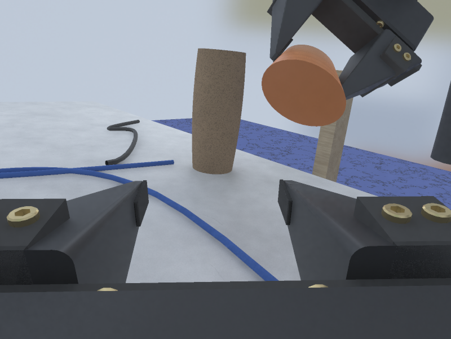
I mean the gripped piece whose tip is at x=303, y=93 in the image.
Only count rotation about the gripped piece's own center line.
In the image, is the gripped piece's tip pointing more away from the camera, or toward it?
toward
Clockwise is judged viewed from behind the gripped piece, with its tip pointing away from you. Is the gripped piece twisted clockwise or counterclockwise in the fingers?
clockwise
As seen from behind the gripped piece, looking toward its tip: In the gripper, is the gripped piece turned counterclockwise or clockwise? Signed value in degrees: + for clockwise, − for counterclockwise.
13.7
